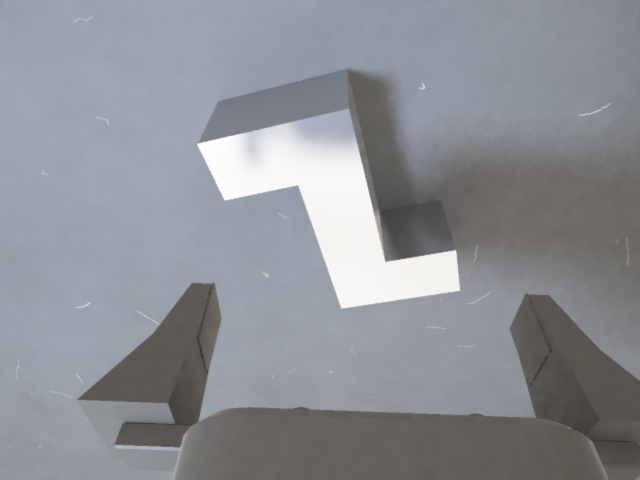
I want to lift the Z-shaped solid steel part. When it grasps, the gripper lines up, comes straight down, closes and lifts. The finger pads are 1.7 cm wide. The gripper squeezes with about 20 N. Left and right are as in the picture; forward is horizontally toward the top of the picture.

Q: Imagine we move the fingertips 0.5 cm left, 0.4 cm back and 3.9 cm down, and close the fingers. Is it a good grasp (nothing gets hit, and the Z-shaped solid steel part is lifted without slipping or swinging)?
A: No.
